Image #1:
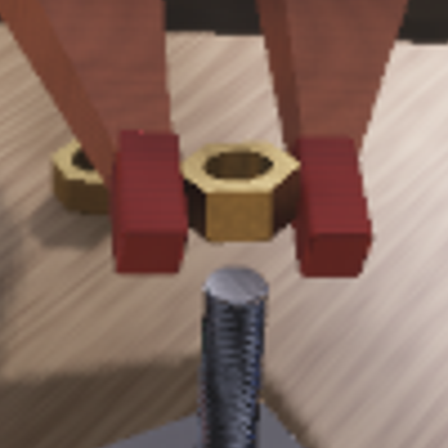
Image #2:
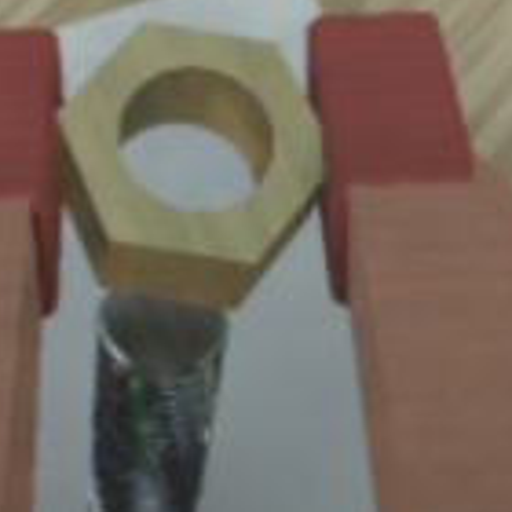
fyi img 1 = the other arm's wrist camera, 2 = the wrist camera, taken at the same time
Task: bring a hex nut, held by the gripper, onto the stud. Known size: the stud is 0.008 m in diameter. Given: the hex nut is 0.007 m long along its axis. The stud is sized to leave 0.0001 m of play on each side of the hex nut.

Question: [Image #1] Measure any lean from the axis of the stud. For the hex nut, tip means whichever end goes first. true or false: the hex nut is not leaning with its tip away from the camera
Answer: true
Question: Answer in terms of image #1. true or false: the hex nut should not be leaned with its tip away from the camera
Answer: false
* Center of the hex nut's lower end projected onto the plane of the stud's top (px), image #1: (234, 291)
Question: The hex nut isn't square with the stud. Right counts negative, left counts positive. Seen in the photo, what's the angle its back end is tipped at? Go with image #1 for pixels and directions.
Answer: 5°
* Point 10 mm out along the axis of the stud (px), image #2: (172, 225)
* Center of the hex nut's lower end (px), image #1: (239, 217)
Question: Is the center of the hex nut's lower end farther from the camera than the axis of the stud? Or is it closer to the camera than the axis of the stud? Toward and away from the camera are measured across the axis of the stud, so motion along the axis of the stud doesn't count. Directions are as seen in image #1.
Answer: Closer
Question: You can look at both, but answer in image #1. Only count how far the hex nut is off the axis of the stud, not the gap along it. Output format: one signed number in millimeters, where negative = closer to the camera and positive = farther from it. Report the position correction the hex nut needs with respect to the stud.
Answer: 1.7
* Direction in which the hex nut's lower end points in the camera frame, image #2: [-0.10, 0.58, 0.81]
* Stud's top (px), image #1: (236, 283)
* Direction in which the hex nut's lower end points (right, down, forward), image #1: [0.00, 0.94, 0.34]
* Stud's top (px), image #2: (163, 314)
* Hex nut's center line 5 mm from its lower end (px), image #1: (238, 179)
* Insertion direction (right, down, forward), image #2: [-0.04, 0.68, 0.73]
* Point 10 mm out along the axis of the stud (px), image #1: (240, 215)
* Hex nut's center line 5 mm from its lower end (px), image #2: (192, 151)
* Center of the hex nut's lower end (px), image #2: (181, 191)
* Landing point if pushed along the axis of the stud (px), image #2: (170, 289)
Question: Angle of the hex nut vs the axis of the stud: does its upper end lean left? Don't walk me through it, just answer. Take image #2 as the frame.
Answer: No
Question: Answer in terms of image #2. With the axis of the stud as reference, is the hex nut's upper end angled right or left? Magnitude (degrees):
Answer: 4 deg right
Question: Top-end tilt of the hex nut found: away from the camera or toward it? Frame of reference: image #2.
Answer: The top end is tilted 7° toward the camera.
